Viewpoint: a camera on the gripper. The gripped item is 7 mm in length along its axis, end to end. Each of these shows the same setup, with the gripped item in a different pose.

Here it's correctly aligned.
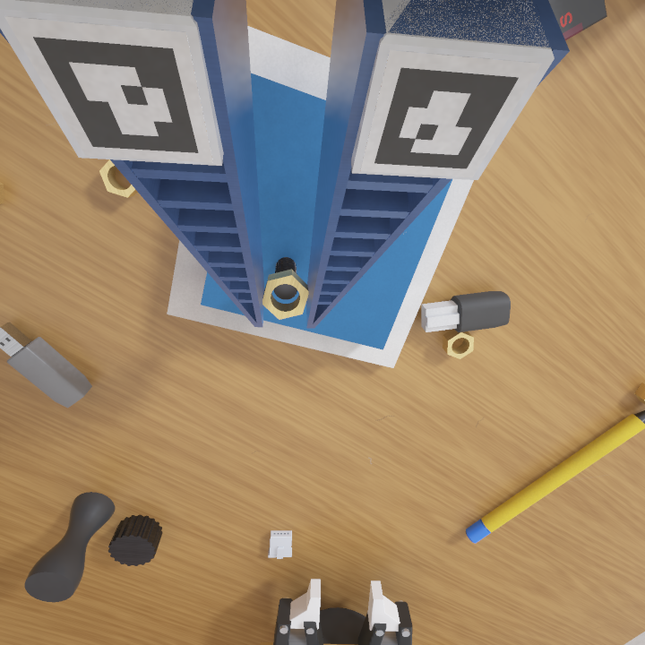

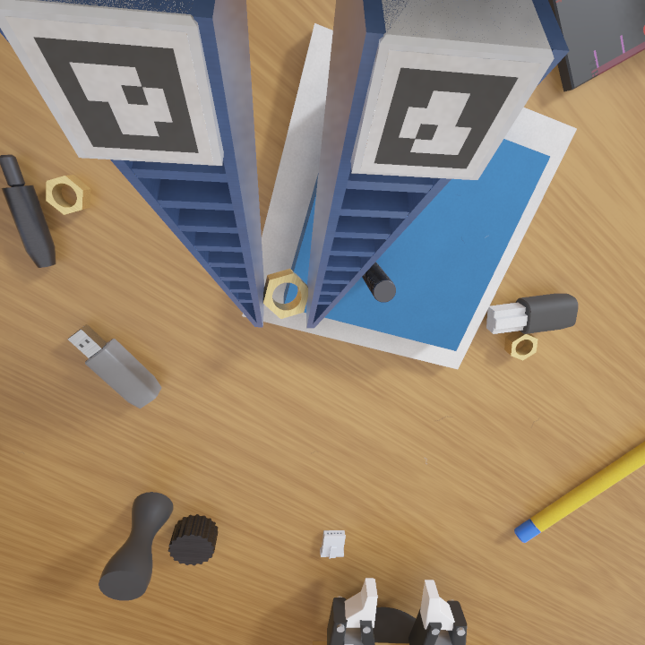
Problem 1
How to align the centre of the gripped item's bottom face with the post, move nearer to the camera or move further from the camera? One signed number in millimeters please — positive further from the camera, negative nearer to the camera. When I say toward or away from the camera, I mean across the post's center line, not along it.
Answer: 12.1
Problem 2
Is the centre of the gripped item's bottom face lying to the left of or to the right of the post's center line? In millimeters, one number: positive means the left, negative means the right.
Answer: 30.6
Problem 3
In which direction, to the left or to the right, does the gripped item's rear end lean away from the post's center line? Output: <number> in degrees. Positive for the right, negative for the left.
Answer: 8.4
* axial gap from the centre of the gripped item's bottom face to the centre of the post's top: 1.2 mm

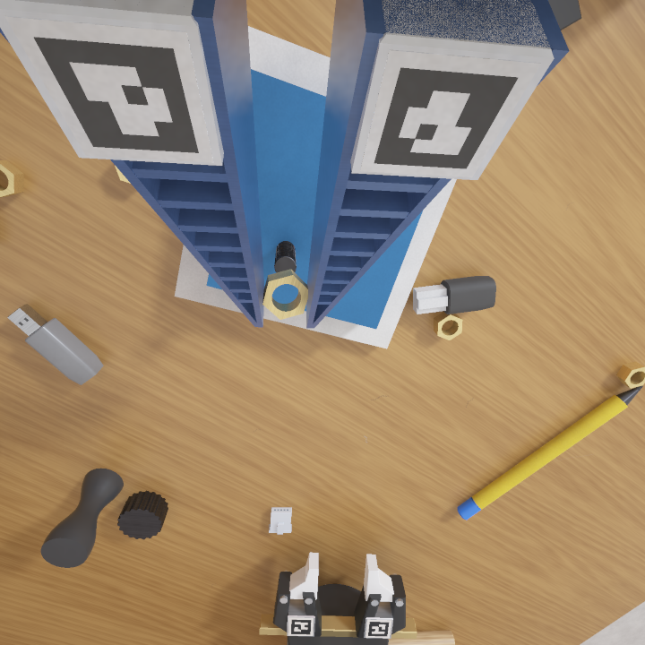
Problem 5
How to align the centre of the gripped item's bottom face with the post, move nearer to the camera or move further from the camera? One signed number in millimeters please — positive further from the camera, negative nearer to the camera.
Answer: -3.2
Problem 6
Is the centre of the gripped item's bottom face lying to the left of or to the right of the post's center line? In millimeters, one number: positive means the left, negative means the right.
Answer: 0.0
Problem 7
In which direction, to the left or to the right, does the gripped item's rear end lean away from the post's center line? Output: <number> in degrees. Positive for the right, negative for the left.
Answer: 5.1
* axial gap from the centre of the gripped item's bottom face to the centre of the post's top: 16.3 mm

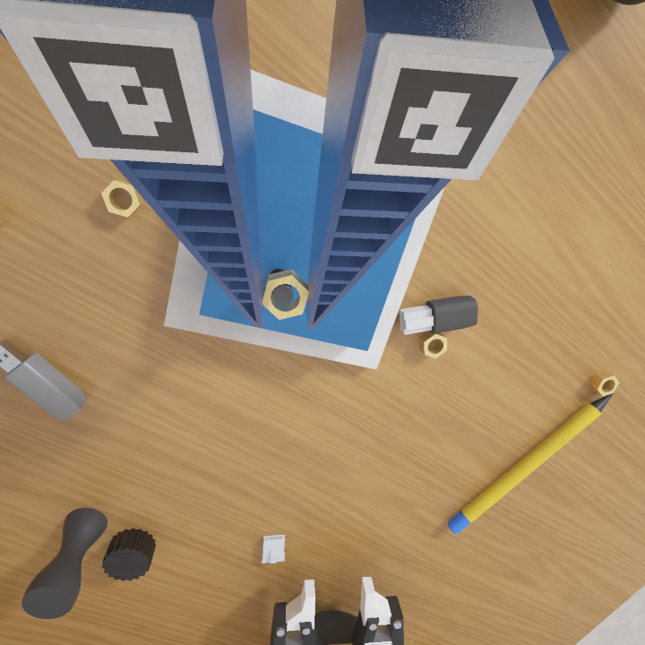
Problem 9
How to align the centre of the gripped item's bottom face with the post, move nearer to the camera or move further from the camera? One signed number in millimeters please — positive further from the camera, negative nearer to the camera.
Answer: 6.0
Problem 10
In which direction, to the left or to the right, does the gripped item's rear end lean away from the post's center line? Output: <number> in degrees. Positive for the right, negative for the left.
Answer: -5.1
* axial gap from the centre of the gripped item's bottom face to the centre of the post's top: 15.1 mm

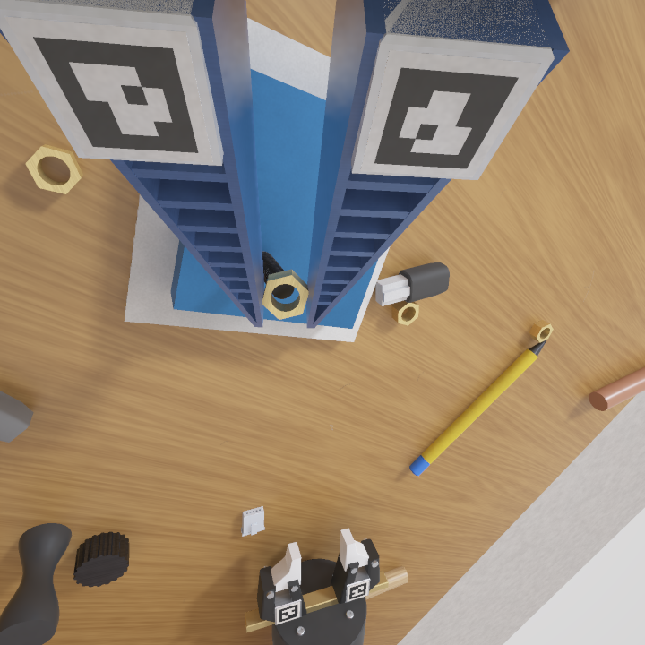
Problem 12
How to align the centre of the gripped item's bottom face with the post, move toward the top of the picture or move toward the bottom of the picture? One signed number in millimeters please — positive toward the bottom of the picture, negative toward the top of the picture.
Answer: 0.2
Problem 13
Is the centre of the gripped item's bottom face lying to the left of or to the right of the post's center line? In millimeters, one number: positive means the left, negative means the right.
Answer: 0.0
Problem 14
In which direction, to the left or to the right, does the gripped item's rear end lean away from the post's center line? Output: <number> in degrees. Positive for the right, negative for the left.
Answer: -17.4
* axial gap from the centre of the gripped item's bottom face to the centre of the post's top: 2.1 mm
